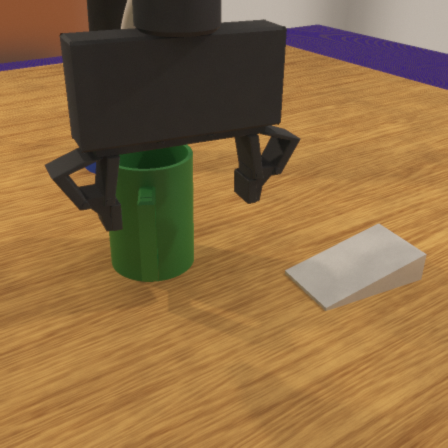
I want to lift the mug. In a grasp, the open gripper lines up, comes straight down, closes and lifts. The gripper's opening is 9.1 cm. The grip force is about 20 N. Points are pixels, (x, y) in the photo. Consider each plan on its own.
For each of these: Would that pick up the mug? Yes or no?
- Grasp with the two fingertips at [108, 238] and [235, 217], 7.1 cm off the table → No
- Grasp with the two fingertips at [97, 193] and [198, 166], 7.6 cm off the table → Yes
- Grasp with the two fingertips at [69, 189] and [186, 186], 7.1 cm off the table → No
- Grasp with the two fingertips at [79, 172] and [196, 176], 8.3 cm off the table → Yes
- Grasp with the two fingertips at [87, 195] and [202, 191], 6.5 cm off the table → Yes
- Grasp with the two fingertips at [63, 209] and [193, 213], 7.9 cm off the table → Yes
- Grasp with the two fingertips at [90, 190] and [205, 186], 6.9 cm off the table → Yes
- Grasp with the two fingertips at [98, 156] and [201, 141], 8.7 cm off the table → No
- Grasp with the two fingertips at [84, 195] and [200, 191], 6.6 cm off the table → Yes
